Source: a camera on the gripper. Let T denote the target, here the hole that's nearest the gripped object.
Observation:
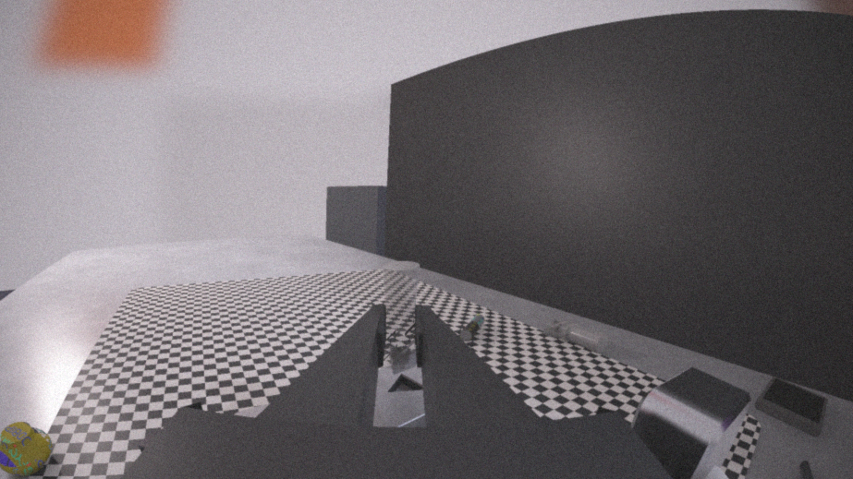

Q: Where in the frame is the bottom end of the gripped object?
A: (400, 367)
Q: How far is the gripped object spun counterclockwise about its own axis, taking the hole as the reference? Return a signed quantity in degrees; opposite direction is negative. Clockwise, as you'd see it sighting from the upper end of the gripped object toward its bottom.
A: +26.2
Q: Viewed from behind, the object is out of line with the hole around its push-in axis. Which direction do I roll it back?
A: Clockwise
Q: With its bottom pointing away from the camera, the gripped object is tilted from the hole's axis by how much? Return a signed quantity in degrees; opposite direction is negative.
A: +2.2
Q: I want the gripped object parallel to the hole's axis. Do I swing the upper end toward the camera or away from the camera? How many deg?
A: away, 2.2 degrees
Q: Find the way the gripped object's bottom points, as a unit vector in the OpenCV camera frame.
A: [-0.01, 0.97, 0.24]
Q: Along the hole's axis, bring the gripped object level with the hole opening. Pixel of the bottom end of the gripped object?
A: (399, 383)
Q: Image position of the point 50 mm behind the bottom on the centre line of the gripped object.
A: (401, 277)
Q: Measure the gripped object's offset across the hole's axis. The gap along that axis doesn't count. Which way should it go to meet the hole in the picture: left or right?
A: Right
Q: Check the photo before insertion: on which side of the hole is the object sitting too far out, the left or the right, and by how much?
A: The left, 4 mm
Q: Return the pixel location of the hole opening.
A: (406, 384)
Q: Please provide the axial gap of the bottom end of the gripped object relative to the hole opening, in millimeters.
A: 10 mm
